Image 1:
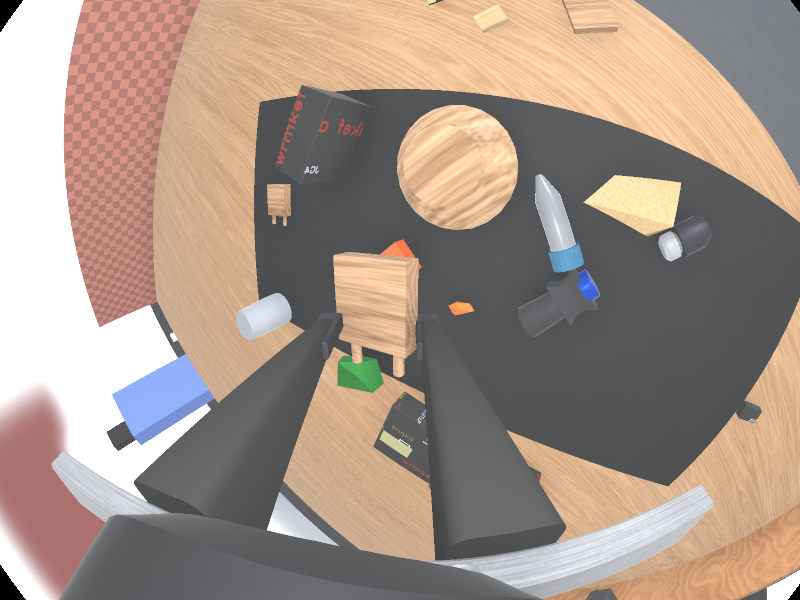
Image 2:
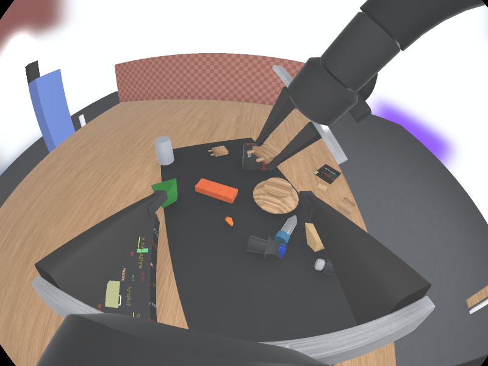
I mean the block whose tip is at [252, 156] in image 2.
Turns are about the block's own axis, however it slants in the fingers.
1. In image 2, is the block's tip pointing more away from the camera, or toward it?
toward

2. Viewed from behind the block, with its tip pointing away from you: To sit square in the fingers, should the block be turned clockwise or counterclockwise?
counterclockwise

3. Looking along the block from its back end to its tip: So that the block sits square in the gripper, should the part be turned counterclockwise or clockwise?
counterclockwise

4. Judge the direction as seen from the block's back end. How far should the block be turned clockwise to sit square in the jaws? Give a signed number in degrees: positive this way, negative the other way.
-29

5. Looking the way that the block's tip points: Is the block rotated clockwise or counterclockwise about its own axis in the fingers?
clockwise
